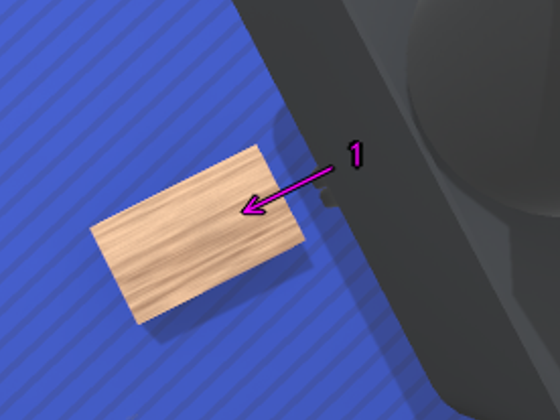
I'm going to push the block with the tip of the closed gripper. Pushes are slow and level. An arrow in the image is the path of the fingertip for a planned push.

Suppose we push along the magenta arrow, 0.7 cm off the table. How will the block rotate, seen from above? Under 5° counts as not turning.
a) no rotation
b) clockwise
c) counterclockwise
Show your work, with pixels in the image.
The push goes from (331, 168) to (244, 211).
In the image, it goes mostly left.
The center of mass is at (193, 237).
The push's line passes through the center of mass.
Pushing left, through the center of mass, slides it with almost no turn.
Answer: a
